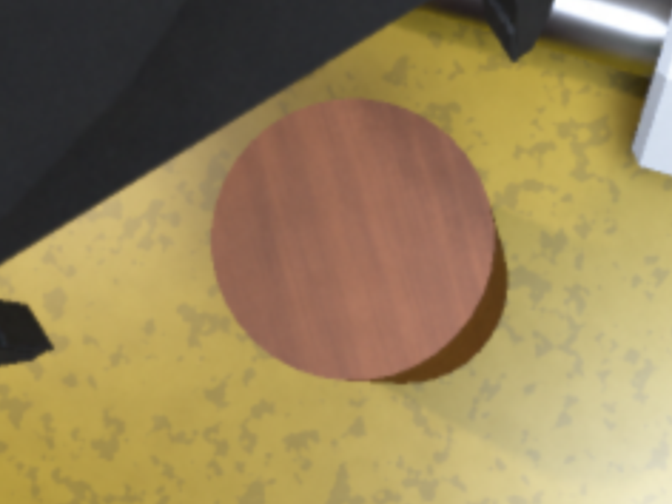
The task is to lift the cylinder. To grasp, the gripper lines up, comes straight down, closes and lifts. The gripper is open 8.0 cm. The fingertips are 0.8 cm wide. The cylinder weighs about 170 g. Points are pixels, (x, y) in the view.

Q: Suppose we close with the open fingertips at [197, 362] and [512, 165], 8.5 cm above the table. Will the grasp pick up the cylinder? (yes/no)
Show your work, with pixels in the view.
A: Way in: clear.
The fingers overlap it by 3.3 cm from their tips.
Width at the pads: 5.5 cm
Once gripped, the pads press on it head-on.
Weight: about 170 g
Center of mass: [382, 263], 0.1 cm horizontally from the middle of where it's gripped
The pads can hold that.
Answer: yes
